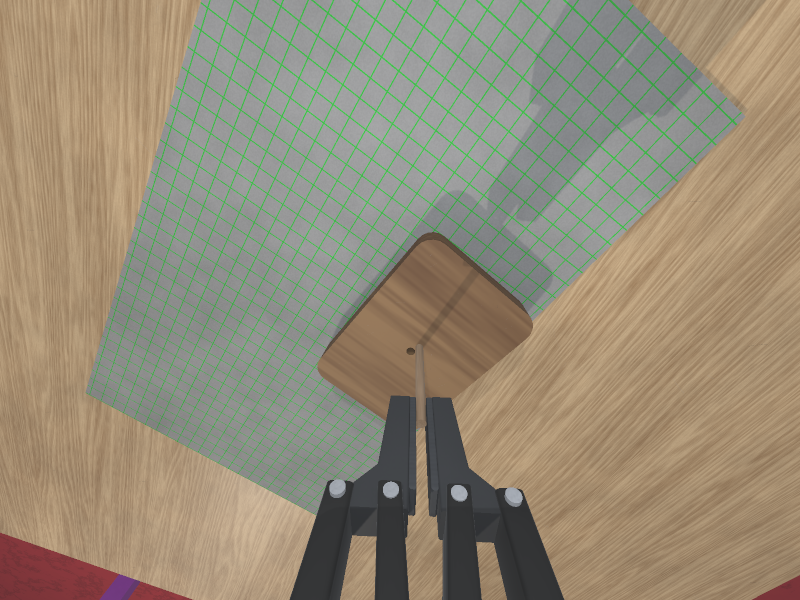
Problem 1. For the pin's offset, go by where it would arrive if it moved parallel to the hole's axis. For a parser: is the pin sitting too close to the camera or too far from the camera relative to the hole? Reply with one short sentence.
It is too close to the camera.
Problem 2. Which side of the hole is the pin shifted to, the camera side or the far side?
The camera side, 3.4 mm.
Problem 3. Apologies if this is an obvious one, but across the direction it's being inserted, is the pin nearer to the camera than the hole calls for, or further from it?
nearer
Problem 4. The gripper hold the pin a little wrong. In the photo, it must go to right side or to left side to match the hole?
Left side
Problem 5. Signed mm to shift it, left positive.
4.4 mm
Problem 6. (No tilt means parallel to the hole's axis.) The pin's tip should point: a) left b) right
b
